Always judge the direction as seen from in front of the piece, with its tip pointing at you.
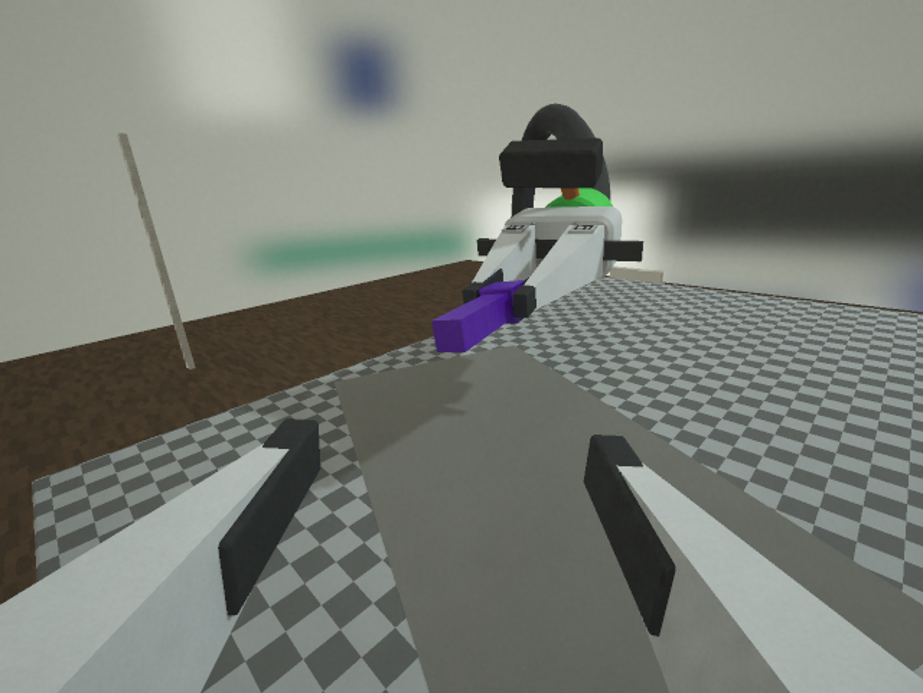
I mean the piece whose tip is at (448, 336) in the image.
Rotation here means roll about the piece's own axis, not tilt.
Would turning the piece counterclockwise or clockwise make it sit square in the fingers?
clockwise
